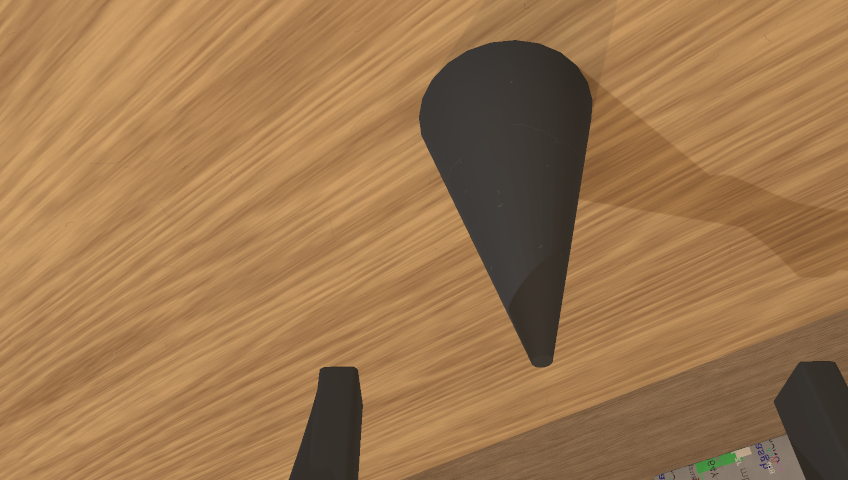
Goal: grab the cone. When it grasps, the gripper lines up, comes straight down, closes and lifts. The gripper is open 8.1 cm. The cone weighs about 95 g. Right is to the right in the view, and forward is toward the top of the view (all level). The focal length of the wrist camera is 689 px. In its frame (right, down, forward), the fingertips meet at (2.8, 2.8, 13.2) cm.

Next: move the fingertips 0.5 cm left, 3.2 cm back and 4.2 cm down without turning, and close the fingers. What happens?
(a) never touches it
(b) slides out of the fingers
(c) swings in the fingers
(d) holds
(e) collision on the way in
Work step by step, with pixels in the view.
Open fingertips: (360, 315) and (663, 312)
Their height above the table: 8.4 cm
Way in: clear.
The fingers overlap it by 1.8 cm from their tips.
Width at the pads: 1.5 cm
Once gripped, the pads press on it about 15° from head-on.
Weight: about 95 g
Center of mass: (512, 169), 0.2 cm horizontally from the middle of where it's gripped
The pads can hold that.
Answer: d

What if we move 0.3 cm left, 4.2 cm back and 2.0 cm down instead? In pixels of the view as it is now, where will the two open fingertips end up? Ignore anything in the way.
(365, 410) and (682, 406)

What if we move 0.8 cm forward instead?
(357, 362) and (800, 357)

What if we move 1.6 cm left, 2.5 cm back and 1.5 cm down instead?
(304, 390) and (651, 387)

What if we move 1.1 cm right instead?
(417, 386) and (840, 381)

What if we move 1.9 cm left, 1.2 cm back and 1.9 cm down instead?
(284, 345) and (648, 341)

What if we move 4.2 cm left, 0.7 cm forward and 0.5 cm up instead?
(123, 388) and (575, 383)

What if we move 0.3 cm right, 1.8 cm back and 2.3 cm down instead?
(385, 346) and (732, 342)
